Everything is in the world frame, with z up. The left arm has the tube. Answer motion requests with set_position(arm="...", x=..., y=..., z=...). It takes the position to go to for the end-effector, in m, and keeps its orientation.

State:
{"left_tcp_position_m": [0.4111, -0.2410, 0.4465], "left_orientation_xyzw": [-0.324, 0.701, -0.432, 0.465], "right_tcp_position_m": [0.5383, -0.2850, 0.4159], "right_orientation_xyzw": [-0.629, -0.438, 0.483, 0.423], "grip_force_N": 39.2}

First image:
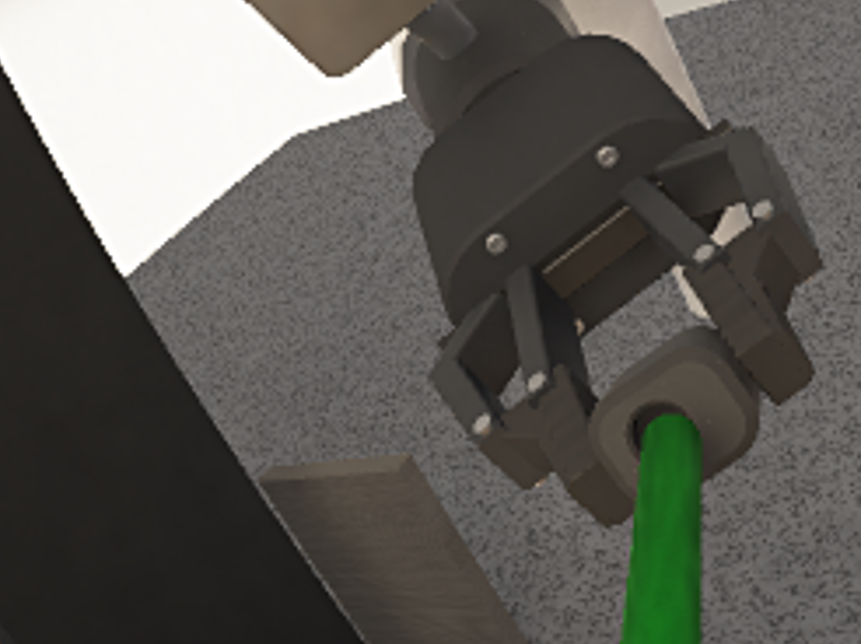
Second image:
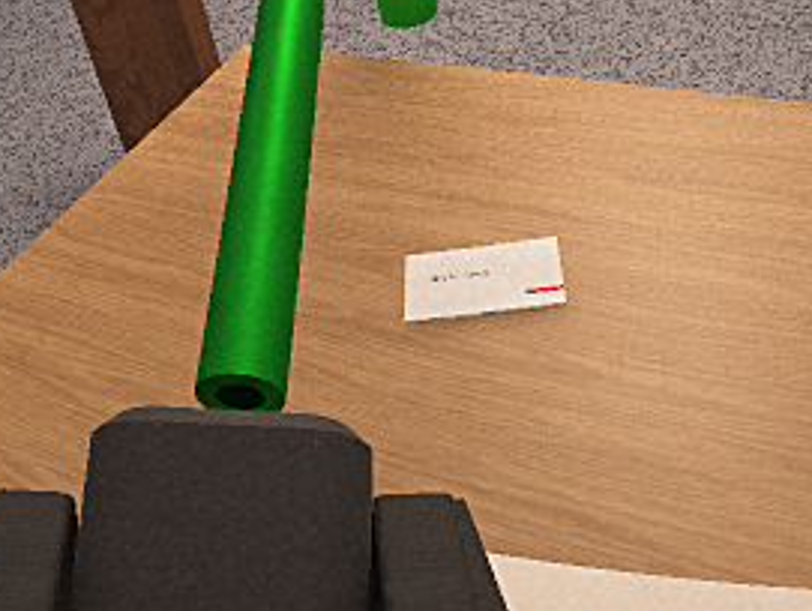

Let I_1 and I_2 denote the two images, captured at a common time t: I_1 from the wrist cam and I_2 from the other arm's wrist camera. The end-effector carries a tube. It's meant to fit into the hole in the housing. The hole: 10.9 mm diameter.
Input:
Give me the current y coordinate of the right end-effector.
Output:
-0.2850 m
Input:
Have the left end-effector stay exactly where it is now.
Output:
set_position(arm="left", x=0.4111, y=-0.2410, z=0.4465)
